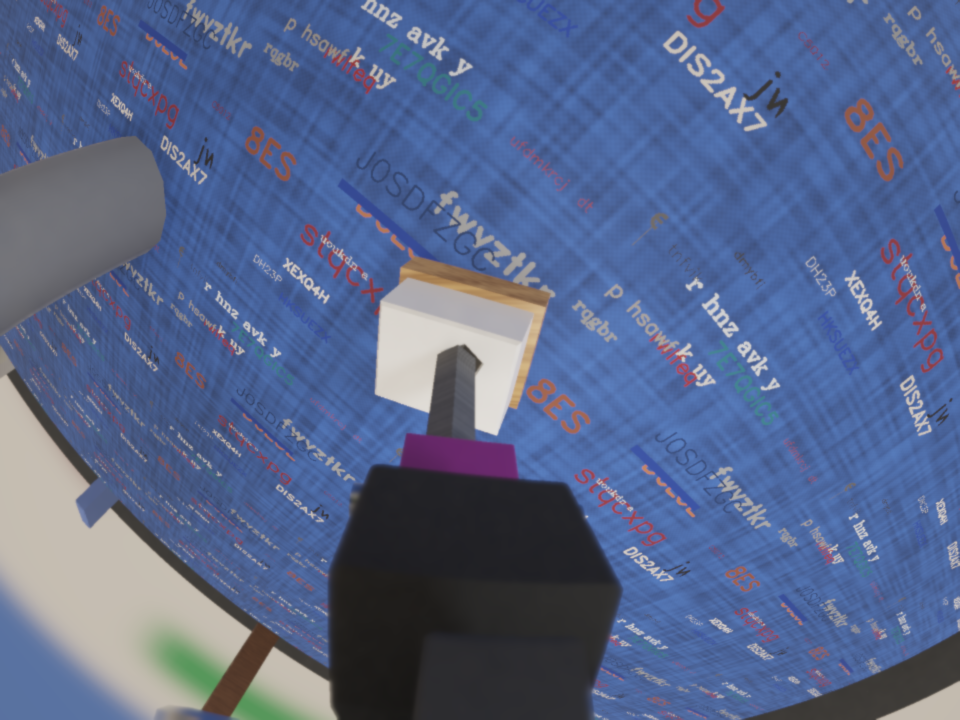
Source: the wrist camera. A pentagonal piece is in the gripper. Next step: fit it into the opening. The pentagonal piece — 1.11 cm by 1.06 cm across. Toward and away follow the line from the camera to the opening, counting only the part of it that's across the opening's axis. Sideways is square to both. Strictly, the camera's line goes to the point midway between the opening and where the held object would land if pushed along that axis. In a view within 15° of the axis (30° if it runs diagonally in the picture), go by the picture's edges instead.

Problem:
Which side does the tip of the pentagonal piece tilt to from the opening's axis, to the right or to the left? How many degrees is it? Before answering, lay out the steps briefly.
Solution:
Tip at x=455, y=361
30 mm back along its center line: x=450, y=428
If it were straight, that would be at x=415, y=423
The difference has a component of 31.8 px to the right
At about 4.23 px/mm, that's 31.8 / 4.23 = 7.5 mm
Its back end leans asin(7.5 / 30) = 14° that way, so its tip points to the left
So: 14 degrees left
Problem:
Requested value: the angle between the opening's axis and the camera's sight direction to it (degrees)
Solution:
36
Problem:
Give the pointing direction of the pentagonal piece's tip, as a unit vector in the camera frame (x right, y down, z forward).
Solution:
[0.01, -0.53, 0.85]
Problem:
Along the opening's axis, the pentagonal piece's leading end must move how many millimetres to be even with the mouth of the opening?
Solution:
1.8 mm
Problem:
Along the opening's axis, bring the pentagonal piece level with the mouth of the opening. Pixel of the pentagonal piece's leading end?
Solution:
x=457, y=358
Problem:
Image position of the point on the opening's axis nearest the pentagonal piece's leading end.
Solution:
x=459, y=366
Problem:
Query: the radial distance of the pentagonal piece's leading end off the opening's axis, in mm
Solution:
1.7
